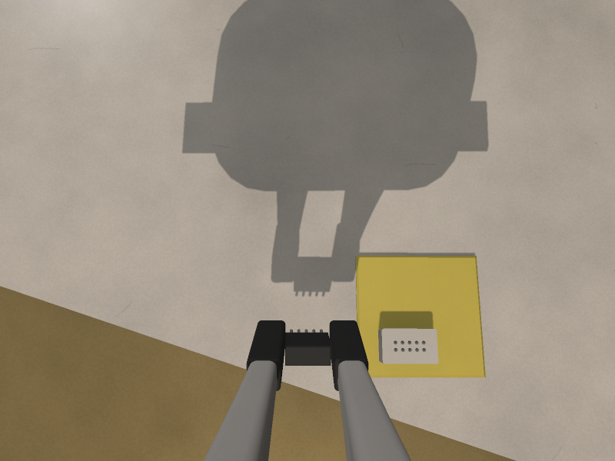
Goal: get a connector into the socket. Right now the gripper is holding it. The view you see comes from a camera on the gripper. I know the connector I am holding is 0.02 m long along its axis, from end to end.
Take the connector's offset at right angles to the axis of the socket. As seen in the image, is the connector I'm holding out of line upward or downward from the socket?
upward
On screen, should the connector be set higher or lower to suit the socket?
lower
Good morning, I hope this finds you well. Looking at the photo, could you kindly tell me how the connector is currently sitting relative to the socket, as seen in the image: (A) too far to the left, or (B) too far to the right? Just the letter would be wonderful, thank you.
A
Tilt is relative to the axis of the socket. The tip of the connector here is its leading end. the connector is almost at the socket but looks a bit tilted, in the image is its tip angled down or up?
its tip is angled up.
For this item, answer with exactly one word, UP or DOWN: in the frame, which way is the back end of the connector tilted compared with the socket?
DOWN
